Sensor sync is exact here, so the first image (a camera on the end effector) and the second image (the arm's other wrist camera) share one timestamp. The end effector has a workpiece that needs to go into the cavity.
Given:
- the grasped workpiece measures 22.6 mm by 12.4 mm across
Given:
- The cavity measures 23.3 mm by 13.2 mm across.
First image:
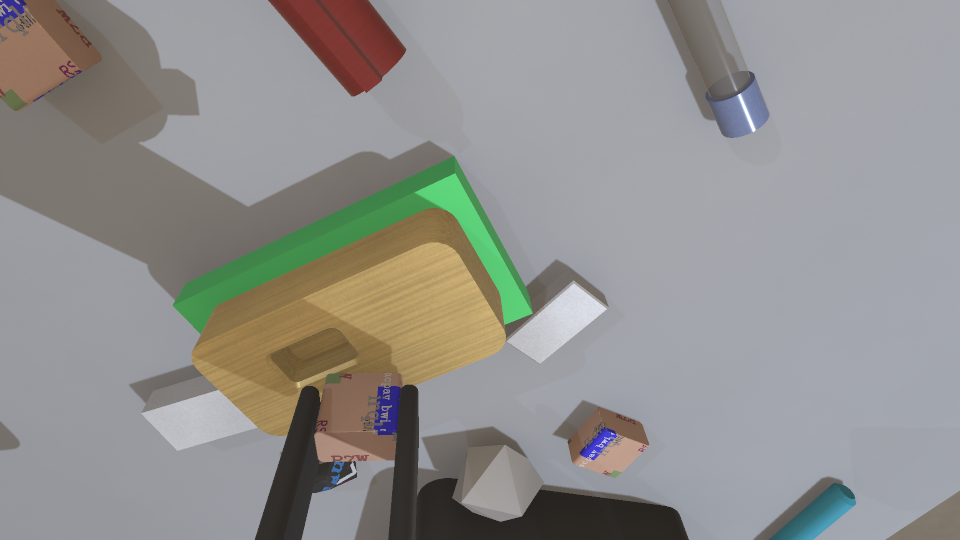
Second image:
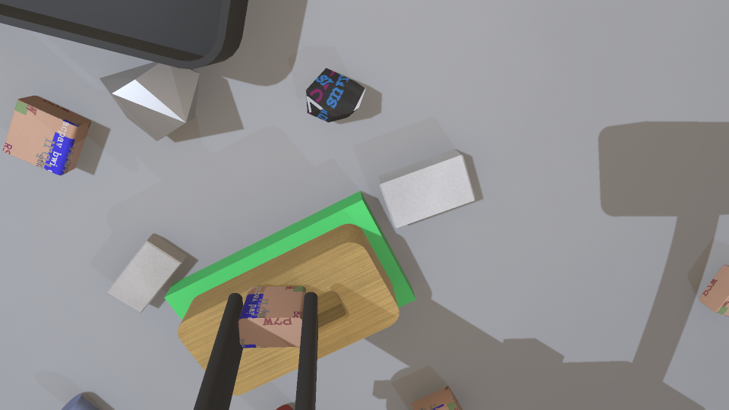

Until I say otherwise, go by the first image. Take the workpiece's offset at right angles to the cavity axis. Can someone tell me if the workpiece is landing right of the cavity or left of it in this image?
It's landing right of it.
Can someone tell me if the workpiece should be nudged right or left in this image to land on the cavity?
It should be nudged left.
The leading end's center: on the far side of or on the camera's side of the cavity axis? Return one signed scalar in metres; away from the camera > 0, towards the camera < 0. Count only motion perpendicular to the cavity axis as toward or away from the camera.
0.0059
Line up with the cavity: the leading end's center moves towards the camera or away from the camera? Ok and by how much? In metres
0.0059 m towards
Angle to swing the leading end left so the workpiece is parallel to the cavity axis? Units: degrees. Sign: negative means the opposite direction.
0
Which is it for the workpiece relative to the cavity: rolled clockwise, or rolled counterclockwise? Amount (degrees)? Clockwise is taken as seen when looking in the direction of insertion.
28 degrees clockwise
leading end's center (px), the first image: (365, 387)
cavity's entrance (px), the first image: (313, 359)
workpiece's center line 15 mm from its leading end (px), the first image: (360, 426)
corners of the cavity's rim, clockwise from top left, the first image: (266, 358), (334, 329), (359, 359), (293, 386)
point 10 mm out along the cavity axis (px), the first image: (307, 383)
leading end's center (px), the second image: (277, 299)
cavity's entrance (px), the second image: (315, 315)
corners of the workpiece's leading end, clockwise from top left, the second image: (248, 286), (305, 285), (306, 312), (250, 313)
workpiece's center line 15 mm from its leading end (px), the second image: (273, 321)
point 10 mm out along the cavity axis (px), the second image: (315, 330)
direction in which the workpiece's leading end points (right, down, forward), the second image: [-0.07, -0.34, 0.94]
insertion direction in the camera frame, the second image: [-0.07, -0.35, 0.93]
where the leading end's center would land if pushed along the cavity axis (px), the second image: (278, 296)
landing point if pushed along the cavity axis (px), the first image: (366, 381)
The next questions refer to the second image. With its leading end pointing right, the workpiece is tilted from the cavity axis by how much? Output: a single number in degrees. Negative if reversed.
0
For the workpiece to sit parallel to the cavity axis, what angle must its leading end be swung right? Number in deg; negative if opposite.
0
